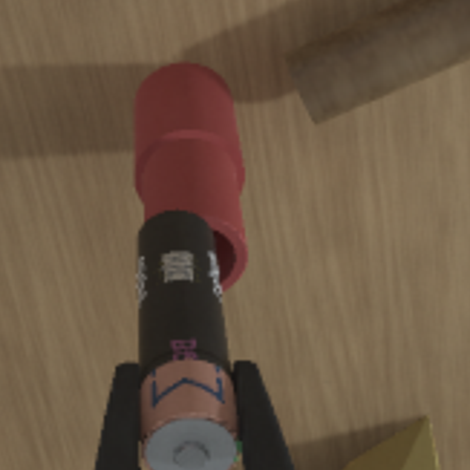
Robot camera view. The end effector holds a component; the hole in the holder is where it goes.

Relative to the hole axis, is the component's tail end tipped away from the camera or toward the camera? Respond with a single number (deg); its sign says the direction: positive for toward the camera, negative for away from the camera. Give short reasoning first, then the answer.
Tip at [175, 240]
50 mm back along its center line: [191, 451]
If it were straight, that would be at [187, 451]
The difference has a component of 0.8 px away from the camera
At about 5.06 px/mm, that's 0.8 / 5.06 = 0.2 mm
Its tail end leans asin(0.2 / 50) = 0° that way
Answer: 0
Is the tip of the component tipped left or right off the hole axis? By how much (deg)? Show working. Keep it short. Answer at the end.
Tip at [175, 240]
50 mm back along its center line: [191, 451]
If it were straight, that would be at [187, 451]
The difference has a component of 3.9 px right
At about 7.04 px/mm, that's 3.9 / 7.04 = 0.6 mm
Its tail end leans asin(0.6 / 50) = 1° that way, so its tip points left
Answer: Left, 1°
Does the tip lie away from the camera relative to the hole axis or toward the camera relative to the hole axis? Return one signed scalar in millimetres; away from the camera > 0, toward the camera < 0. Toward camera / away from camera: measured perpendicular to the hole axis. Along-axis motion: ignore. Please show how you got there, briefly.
Tip at [175, 240], hole at [196, 259]
Gap along the axis ≈ 2.6 mm
Pushed straight in, it lands at [174, 232]
Its miss has a component of 28.4 px toward the camera
Scale that way ≈ 4.32 px/mm
Offset = 28.4 / 4.32 = 6.6 mm
Answer: -6.6
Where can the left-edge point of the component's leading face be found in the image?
[136, 243]
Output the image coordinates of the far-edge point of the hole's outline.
[198, 290]
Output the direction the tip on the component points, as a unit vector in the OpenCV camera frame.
[-0.03, -0.47, 0.88]
